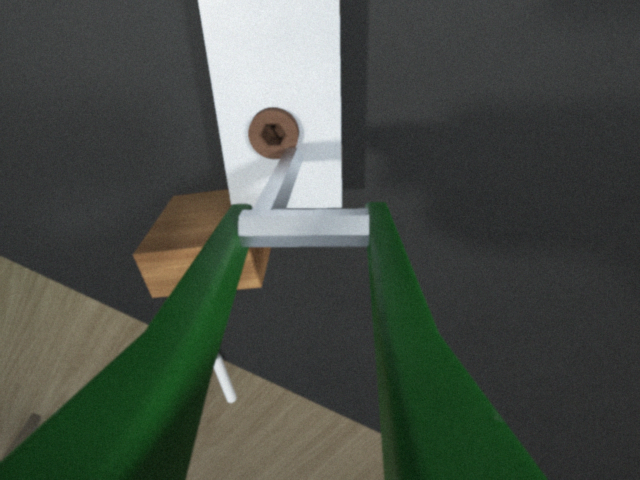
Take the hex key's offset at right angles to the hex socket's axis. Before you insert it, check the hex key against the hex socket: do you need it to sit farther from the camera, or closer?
Closer

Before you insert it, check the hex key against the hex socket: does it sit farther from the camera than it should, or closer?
Farther

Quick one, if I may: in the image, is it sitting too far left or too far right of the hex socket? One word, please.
right

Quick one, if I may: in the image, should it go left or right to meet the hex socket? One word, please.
left

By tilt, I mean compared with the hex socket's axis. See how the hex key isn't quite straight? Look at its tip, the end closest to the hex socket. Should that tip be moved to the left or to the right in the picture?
Left

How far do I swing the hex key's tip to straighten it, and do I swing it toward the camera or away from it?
8°, toward the camera

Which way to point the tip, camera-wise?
Toward the camera.
